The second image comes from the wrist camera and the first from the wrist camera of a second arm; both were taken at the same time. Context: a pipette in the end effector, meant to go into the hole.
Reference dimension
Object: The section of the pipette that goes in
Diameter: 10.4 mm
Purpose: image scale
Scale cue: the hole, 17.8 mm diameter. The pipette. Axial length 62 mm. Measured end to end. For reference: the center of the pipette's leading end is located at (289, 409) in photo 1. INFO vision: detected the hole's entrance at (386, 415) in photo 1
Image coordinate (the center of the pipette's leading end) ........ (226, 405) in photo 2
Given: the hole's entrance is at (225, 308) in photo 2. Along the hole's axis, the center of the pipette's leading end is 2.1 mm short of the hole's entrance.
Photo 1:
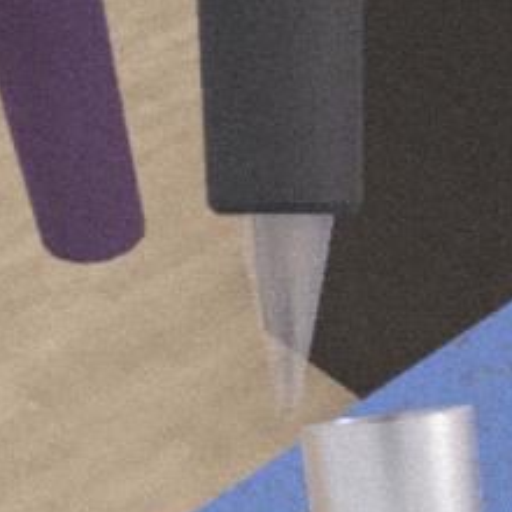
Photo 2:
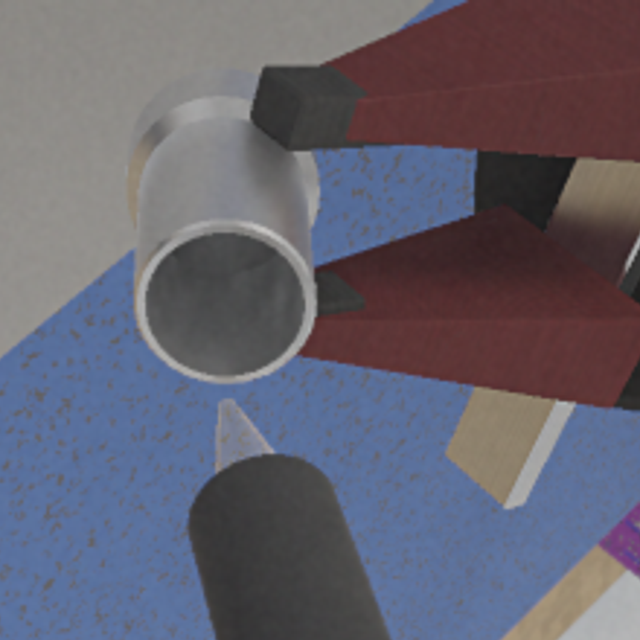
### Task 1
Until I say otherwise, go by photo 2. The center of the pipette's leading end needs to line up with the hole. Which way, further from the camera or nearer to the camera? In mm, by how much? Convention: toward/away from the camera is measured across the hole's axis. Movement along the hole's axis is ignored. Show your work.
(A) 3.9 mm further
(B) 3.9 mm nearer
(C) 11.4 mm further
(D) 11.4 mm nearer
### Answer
Photo 2: tip at (226, 405), hole at (225, 308)
Photo 1: tip at (289, 409), hole at (386, 415)
Let g be the gap along the axis, d the offset away from photo 2's camera, and s the offset to the right in photo 2
s ≈ 0.0 mm
In photo 2 it looks 10.6 mm out along the axis: 0.55 g + 0.83 d = 10.6
In photo 1 it looks 2.0 mm out along the axis: 1.0 g - 0.01 d - 0.02 s = 2.0
Solving: g = 2.1 mm, d = 11.4 mm
Answer: D
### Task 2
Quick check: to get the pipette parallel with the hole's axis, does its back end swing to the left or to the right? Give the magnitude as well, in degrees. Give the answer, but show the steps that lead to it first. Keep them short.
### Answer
Tip at (226, 405)
30 mm back along its center line: (279, 570)
If it were straight, that would be at (230, 588)
The difference has a component of 49.6 px to the right
At about 9.65 px/mm, that's 49.6 / 9.65 = 5.1 mm
Its back end leans asin(5.1 / 30) = 10° that way, so its tip points to the left
Answer: 10° left
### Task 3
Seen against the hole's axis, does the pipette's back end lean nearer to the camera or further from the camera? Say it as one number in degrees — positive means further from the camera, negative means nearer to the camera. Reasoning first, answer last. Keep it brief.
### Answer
Tip at (226, 405)
30 mm back along its center line: (279, 570)
If it were straight, that would be at (230, 588)
The difference has a component of 14.1 px nearer to the camera
At about 7.05 px/mm, that's 14.1 / 7.05 = 2.0 mm
Its back end leans asin(2.0 / 30) = 4° that way, so its tip points further from the camera
Answer: -4
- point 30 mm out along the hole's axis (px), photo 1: (356, 138)
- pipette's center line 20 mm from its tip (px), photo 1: (284, 219)
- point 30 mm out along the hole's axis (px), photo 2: (228, 489)
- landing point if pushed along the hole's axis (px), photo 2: (226, 394)
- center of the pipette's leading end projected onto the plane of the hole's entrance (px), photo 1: (291, 428)
